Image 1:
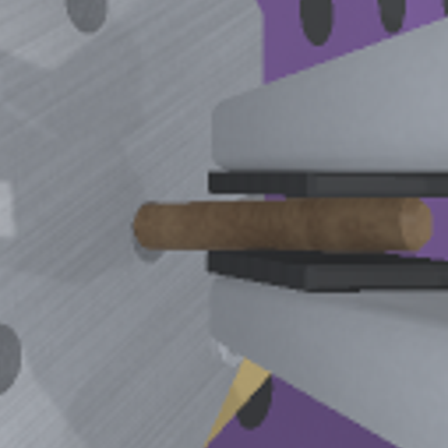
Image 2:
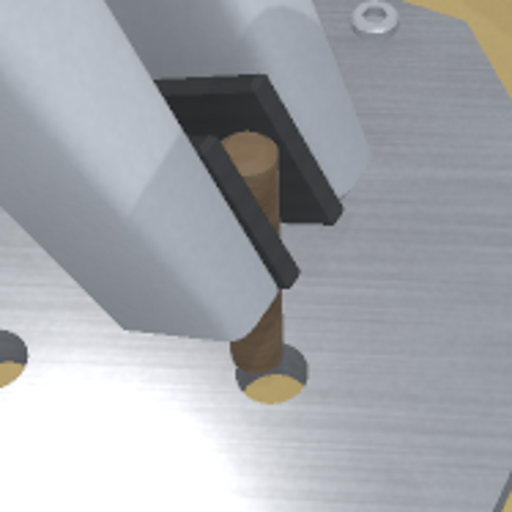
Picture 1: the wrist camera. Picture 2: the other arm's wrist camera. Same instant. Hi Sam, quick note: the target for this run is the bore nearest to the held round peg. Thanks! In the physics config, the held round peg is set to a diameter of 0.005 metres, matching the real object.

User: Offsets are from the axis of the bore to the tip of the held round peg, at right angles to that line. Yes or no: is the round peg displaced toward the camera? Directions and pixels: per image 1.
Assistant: Yes
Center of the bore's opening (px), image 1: (150, 231)
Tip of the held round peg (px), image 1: (142, 226)
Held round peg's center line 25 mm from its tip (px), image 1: (387, 223)
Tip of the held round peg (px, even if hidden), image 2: (257, 357)
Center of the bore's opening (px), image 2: (272, 372)
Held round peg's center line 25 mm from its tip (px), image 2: (247, 171)
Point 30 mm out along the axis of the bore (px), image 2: (252, 159)
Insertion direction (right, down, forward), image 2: [0.01, 0.63, 0.78]
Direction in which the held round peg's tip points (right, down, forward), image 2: [-0.01, 0.67, 0.74]
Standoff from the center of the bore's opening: 0.3 mm
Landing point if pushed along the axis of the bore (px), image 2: (257, 358)
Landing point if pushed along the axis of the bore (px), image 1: (140, 226)
